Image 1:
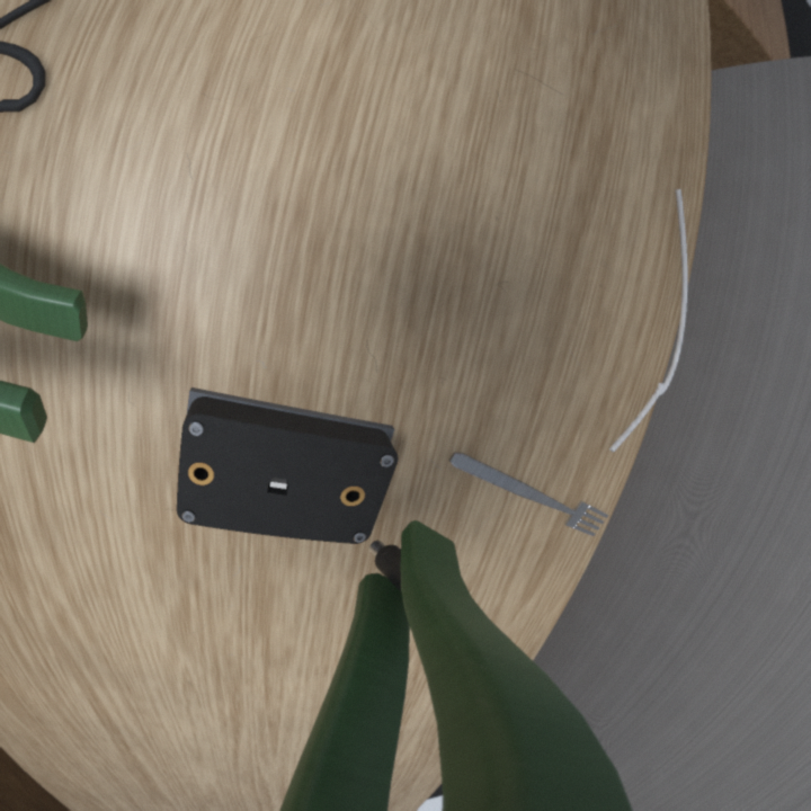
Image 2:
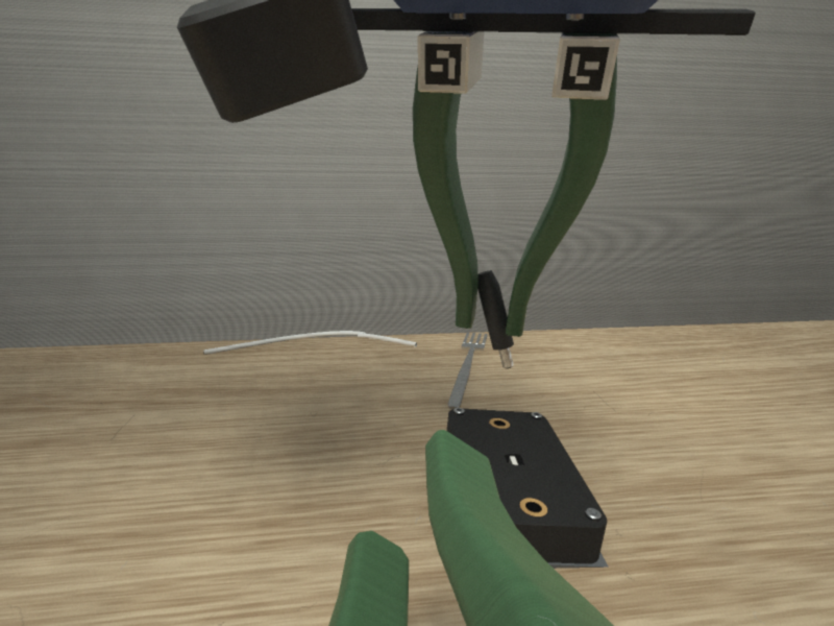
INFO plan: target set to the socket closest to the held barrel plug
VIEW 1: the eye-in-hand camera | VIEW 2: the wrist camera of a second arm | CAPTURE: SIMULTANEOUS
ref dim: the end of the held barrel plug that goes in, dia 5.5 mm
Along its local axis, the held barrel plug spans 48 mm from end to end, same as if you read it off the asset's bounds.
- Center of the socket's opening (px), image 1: [352, 496]
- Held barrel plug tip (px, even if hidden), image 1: [375, 546]
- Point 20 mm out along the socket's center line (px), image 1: [362, 527]
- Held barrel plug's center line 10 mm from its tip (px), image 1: [387, 557]
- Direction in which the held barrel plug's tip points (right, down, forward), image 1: [-0.47, -0.09, 0.88]
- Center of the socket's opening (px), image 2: [499, 423]
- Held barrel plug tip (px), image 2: [508, 367]
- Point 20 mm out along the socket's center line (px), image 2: [504, 386]
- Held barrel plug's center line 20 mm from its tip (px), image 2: [498, 328]
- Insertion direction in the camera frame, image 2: [-0.08, 0.96, 0.27]
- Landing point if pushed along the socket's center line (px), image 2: [500, 420]
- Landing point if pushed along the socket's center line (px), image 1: [359, 499]

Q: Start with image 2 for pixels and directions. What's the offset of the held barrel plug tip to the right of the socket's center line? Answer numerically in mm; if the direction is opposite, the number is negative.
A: 0.4

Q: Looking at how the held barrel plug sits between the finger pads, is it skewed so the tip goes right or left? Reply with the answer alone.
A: Right

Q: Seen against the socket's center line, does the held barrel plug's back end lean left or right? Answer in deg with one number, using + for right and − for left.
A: -21

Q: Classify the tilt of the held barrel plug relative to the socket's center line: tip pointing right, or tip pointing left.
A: Right

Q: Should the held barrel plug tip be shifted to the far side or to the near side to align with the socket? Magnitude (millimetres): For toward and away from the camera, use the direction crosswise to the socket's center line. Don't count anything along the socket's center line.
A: Near side, 3.4 mm
